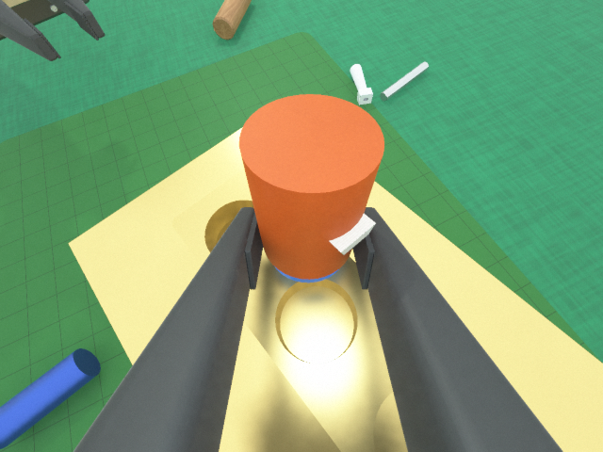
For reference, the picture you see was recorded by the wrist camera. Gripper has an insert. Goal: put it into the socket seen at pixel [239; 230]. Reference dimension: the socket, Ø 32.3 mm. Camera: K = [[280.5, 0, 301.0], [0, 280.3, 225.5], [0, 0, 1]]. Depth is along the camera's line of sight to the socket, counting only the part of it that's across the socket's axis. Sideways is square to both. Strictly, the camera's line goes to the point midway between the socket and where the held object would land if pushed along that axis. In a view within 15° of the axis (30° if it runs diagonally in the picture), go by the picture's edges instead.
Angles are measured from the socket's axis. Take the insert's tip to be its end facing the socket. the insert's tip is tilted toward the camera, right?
yes
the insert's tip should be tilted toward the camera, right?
no
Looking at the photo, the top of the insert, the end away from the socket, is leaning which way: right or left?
right
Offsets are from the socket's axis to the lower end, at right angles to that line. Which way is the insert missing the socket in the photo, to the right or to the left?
It's missing it to the right.
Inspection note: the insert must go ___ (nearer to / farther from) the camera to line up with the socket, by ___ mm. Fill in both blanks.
Farther from, 24 mm
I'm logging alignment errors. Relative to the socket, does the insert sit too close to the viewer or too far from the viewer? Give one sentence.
It sits too close to the viewer.
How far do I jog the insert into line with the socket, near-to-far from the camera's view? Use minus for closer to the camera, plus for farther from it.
+24 mm
